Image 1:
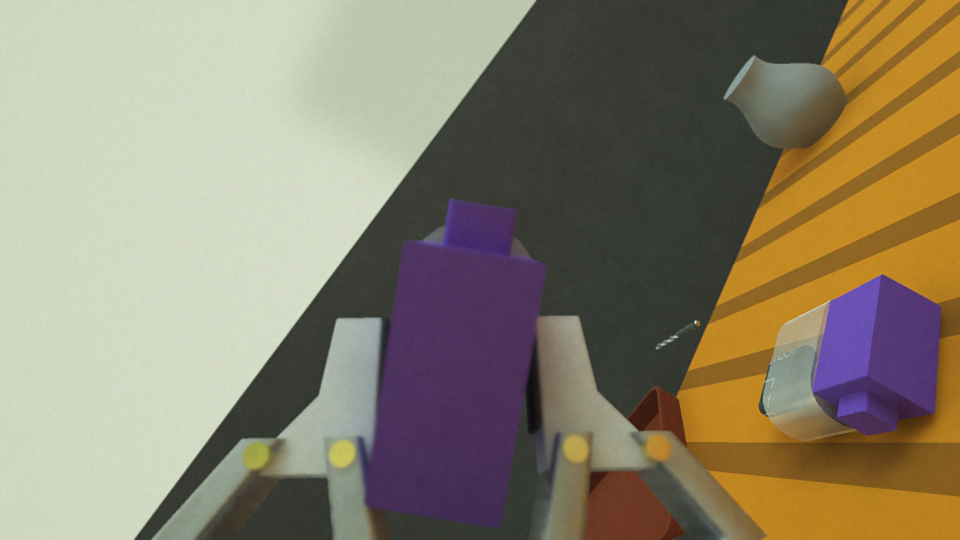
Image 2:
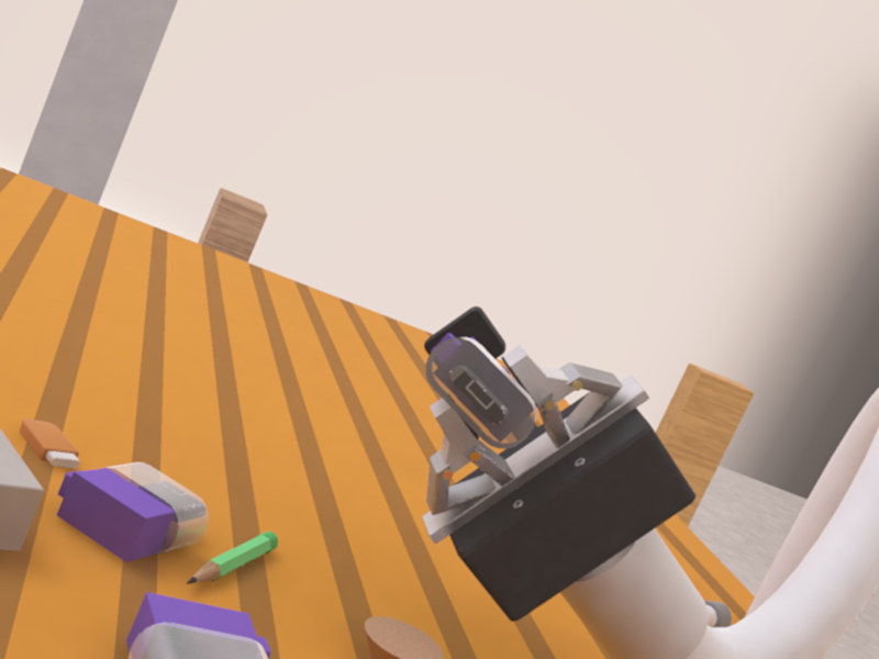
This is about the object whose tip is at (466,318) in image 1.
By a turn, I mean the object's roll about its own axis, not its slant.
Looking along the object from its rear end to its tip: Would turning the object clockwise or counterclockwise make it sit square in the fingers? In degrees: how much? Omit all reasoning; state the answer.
counterclockwise, 10 degrees
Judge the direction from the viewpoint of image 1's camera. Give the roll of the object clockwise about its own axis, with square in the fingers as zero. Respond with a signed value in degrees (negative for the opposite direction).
10
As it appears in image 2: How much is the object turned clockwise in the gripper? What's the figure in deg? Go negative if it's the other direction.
-10
